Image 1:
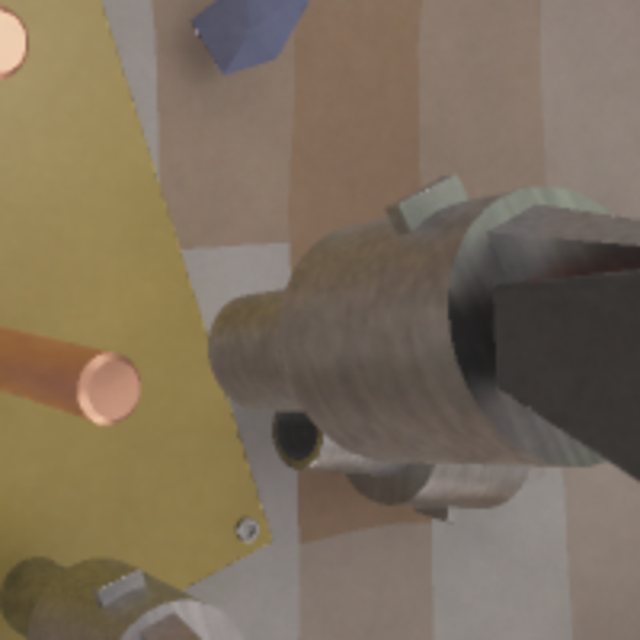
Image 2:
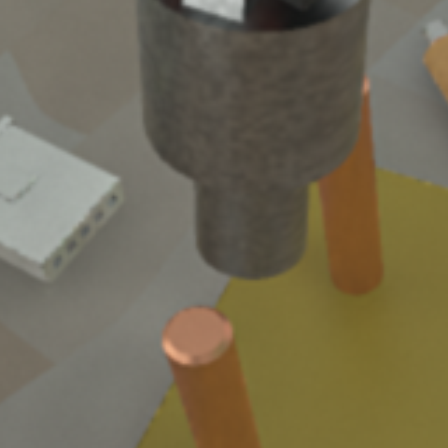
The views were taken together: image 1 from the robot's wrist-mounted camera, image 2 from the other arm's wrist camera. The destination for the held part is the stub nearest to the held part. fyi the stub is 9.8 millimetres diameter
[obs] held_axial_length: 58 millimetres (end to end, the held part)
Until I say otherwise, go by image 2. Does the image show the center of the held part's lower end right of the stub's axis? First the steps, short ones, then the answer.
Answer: Leading end at (251, 241), stub at (196, 331)
Gap along the axis ≈ 19.6 mm
Pushed straight on, it lands at (269, 326)
Its miss has a component of 72.1 px right
Scale that way ≈ 7.27 px/mm
Offset = 72.1 / 7.27 = 9.9 mm
=> Yes

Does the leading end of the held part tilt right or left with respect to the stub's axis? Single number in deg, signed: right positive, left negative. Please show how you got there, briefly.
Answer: Leading end at (251, 241)
30 mm back along its center line: (253, 49)
If it were straight, that would be at (217, 76)
The difference has a component of 42.3 px right
At about 9.08 px/mm, that's 42.3 / 9.08 = 4.7 mm
Its tail end leans asin(4.7 / 30) = 9° that way, so its leading end points left
=> -9

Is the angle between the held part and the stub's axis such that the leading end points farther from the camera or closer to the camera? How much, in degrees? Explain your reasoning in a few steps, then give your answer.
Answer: Leading end at (251, 241)
30 mm back along its center line: (253, 49)
If it were straight, that would be at (217, 76)
The difference has a component of 22.3 px farther from the camera
At about 6.75 px/mm, that's 22.3 / 6.75 = 3.3 mm
Its tail end leans asin(3.3 / 30) = 6° that way, so its leading end points closer to the camera
=> 6° closer
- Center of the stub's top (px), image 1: (113, 389)
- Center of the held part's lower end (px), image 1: (256, 352)
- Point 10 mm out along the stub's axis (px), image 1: (158, 402)
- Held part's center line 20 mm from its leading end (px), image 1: (380, 341)
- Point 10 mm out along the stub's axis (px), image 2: (184, 289)
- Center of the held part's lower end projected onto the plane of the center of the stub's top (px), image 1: (159, 333)

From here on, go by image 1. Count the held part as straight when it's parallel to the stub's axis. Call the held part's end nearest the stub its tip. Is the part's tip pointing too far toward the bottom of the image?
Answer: Yes
